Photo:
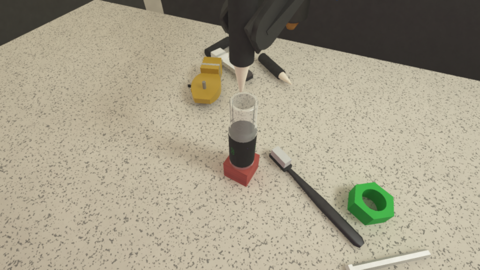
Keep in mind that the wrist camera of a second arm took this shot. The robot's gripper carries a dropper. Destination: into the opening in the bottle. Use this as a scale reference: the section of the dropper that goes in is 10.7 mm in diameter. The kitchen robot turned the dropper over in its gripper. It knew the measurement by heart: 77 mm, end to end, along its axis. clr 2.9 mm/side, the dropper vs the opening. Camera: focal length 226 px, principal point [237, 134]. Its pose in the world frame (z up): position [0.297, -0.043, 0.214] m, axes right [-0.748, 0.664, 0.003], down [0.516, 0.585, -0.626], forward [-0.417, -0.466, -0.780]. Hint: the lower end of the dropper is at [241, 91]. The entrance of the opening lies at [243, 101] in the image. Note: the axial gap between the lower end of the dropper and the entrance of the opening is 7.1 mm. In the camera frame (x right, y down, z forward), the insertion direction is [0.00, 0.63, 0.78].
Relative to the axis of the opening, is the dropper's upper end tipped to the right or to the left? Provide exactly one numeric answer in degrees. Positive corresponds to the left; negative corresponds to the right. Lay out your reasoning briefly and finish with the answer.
Lower end at [241, 91]
50 mm back along its center line: [242, 16]
If it were straight, that would be at [242, 16]
The difference has a component of 0.0 px to the right
At about 1.94 px/mm, that's 0.0 / 1.94 = 0.0 mm
Its upper end leans asin(0.0 / 50) = 0° that way
So: 0
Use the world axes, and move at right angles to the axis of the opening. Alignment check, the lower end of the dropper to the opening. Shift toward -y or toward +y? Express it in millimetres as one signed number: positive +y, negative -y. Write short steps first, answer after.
Move to the right ≈ 2.1 mm, along [-0.73, 0.69, 0.00]
Move further from the camera ≈ -2.1 mm, along [-0.69, -0.73, 0.00]
y: 2.1 × 0.69 + -2.1 × -0.73 = 3.0 mm
So: 3.0
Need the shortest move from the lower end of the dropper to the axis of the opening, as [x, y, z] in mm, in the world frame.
[-0.1, 2.9, 0.0]
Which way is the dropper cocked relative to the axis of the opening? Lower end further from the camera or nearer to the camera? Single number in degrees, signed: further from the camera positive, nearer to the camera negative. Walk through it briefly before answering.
Lower end at [241, 91]
50 mm back along its center line: [242, 16]
If it were straight, that would be at [242, 16]
The difference has a component of 0.0 px nearer to the camera
At about 0.87 px/mm, that's 0.0 / 0.87 = 0.0 mm
Its upper end leans asin(0.0 / 50) = 0° that way
So: 0
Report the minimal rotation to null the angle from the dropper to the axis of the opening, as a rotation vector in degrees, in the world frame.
[0, 0, 0]
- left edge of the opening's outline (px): [232, 100]
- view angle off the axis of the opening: 47°
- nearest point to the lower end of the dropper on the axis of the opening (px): [244, 93]
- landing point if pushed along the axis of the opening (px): [240, 99]
